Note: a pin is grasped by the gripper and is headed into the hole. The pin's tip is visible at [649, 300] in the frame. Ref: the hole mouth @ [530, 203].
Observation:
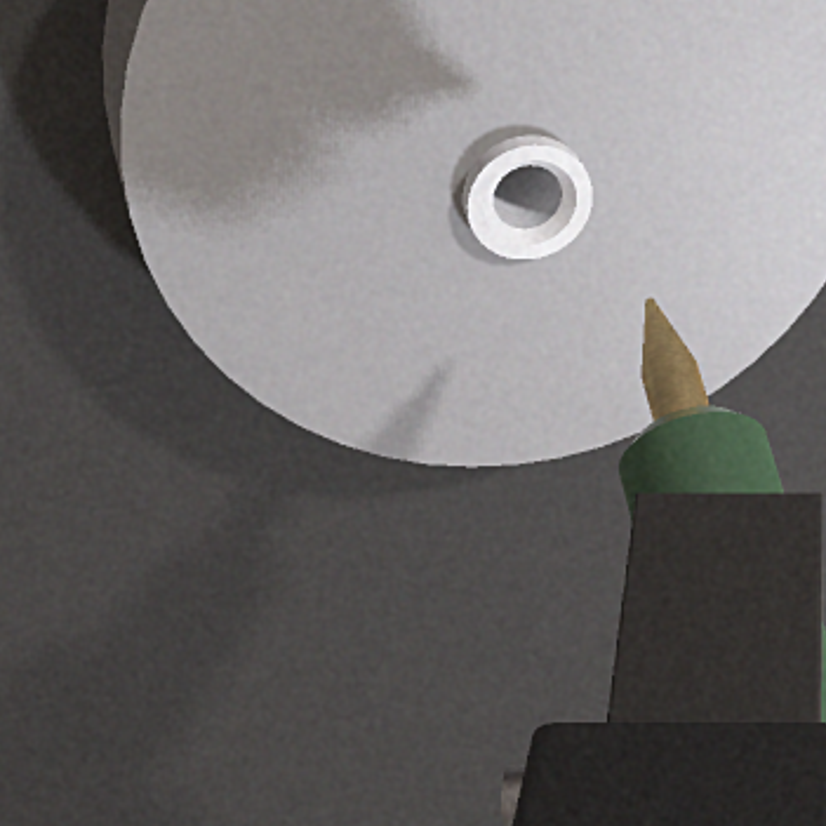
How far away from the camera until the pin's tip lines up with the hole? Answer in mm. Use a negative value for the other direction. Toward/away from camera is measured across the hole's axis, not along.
-4.1
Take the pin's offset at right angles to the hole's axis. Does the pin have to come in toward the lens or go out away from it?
in
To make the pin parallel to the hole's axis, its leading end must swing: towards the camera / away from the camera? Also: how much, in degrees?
away, 17 degrees
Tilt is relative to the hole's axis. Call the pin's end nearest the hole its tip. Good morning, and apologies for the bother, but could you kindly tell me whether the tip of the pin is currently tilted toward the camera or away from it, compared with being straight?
Toward
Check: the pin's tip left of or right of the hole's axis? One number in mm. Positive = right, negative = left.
5.8
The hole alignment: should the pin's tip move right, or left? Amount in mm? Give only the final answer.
left, 5.8 mm
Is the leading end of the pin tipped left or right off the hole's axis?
right
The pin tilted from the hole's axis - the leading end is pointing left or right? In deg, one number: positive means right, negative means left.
11
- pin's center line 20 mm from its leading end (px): [698, 473]
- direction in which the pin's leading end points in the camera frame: [-0.27, -0.89, 0.38]
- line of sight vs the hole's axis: 34 degrees
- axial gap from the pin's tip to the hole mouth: 17.8 mm
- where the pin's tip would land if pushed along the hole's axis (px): [597, 207]
